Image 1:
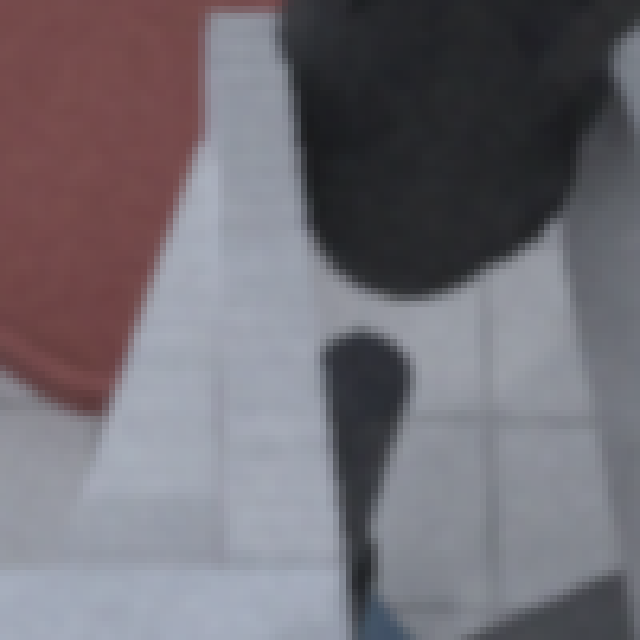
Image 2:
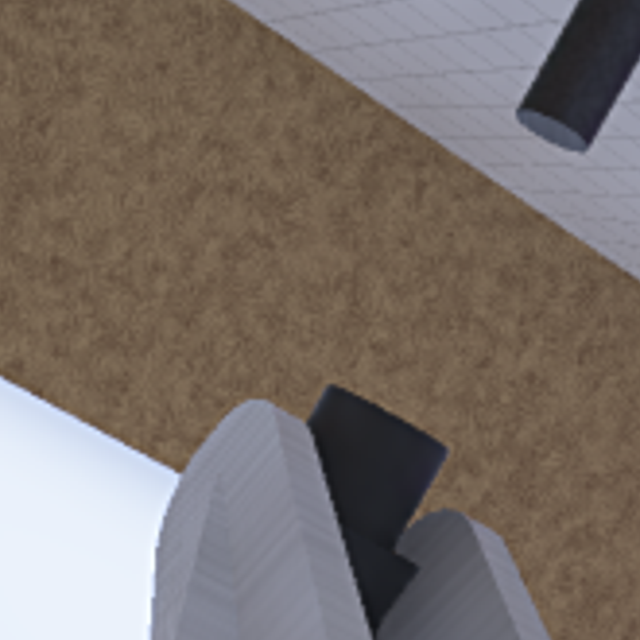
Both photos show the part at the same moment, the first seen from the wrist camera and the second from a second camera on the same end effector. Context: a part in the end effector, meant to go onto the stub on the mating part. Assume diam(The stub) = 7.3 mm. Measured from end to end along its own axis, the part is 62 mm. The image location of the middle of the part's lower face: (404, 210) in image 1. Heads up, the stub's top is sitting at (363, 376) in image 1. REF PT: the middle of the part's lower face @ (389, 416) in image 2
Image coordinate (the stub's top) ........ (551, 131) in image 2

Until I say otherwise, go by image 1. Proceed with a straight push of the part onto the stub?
Yes. It's lined up and straight, so push it straight on.
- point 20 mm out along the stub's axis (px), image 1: (390, 267)
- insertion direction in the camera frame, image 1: [0.00, 0.45, 0.90]
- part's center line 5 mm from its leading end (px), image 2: (361, 464)
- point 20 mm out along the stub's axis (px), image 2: (438, 329)
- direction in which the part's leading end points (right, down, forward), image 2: [0.48, -0.87, -0.09]
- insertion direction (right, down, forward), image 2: [0.49, -0.87, -0.09]
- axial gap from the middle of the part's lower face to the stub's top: 29 mm
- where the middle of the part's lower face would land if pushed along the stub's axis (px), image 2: (551, 131)
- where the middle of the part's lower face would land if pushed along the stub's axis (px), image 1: (363, 376)
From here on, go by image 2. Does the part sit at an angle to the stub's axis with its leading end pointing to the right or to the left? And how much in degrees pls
0.0°
